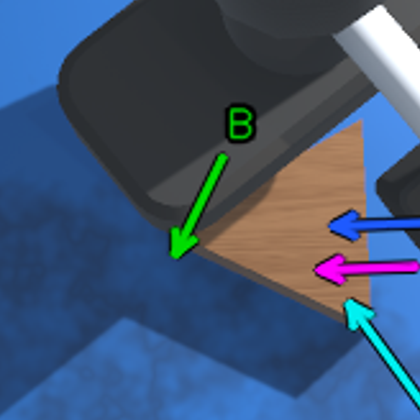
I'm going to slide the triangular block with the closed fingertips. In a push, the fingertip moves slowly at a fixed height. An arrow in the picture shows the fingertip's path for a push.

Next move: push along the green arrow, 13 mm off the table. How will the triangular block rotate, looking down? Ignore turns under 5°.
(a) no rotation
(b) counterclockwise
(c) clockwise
b
